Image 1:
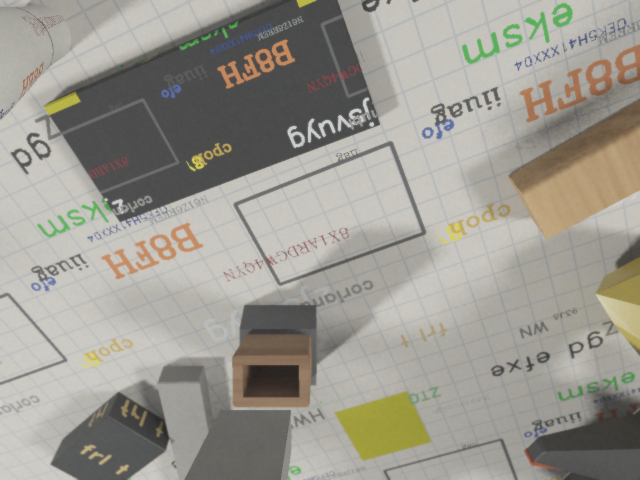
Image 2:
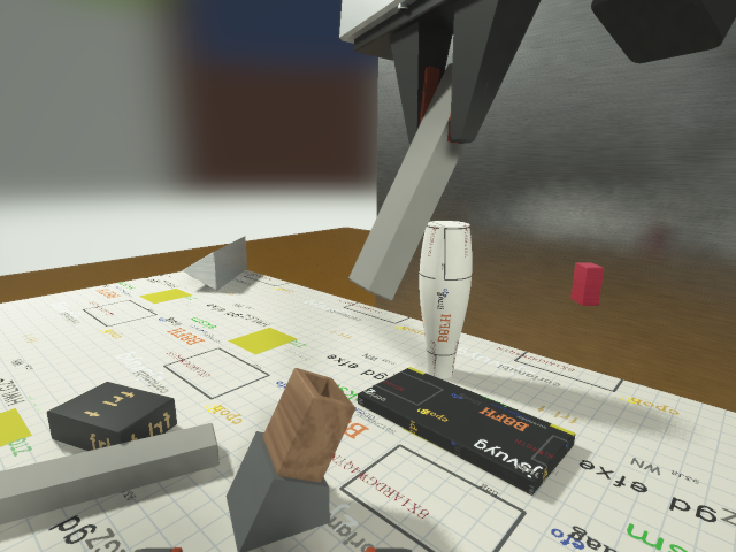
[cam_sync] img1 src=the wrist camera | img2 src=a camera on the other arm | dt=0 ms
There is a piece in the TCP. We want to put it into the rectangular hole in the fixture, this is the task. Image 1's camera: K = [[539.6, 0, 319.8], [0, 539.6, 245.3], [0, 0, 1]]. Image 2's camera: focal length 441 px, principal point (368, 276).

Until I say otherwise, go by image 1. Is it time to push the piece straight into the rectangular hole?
Yes. It's lined up and straight, so guide it straight in.
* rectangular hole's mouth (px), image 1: (270, 381)
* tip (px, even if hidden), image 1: (255, 429)
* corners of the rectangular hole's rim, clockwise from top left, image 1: (242, 364), (299, 364), (299, 397), (242, 397)
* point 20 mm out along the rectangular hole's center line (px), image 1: (264, 401)
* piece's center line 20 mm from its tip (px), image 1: (245, 464)
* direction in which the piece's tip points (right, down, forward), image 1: [0.00, -0.06, 1.00]
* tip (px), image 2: (369, 290)
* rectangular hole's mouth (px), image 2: (324, 386)
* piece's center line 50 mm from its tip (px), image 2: (425, 169)
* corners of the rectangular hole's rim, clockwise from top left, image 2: (304, 372), (328, 379), (345, 402), (319, 395)
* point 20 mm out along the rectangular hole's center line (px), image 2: (346, 339)
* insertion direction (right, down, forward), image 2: [-0.42, 0.91, 0.03]
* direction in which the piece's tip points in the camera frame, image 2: [-0.42, 0.91, 0.03]
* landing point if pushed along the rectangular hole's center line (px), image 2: (323, 386)
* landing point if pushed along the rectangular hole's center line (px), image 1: (270, 381)
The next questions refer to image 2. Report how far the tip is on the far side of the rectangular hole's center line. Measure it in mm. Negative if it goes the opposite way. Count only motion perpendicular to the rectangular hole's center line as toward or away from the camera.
+0.2
